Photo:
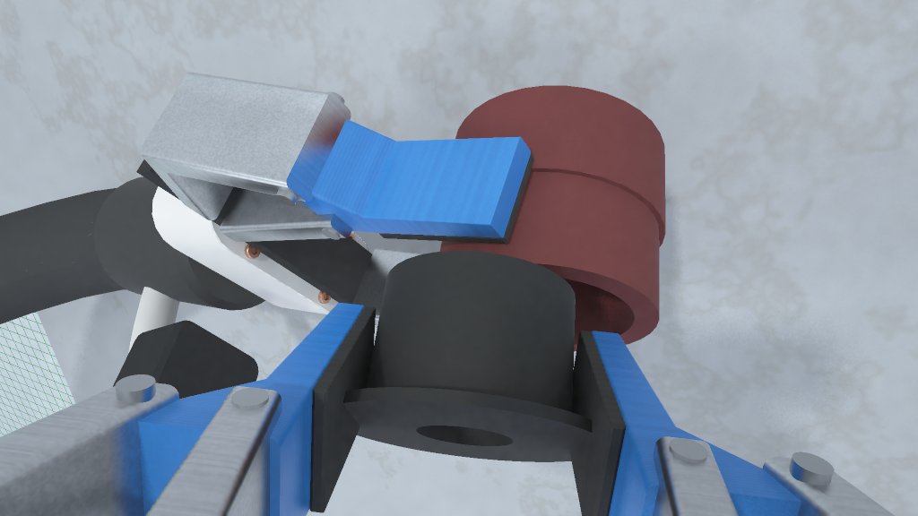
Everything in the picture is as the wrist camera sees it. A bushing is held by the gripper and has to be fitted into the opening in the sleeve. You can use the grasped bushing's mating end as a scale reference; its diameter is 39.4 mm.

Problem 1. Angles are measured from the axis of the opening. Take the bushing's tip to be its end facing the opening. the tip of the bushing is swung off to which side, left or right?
left

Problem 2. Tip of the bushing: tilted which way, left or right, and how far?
2.0° to the left

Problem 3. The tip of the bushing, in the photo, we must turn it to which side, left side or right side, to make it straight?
right

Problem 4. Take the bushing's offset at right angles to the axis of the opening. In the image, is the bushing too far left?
Yes

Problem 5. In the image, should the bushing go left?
No

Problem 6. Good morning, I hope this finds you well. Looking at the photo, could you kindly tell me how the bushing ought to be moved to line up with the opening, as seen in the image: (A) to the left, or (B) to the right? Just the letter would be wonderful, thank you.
B

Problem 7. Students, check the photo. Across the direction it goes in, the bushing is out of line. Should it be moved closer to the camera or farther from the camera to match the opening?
Farther

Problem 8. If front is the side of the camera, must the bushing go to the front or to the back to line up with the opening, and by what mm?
To the back, 18.8 mm.

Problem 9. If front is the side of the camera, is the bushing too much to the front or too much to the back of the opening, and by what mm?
Too much to the front, 18.8 mm.
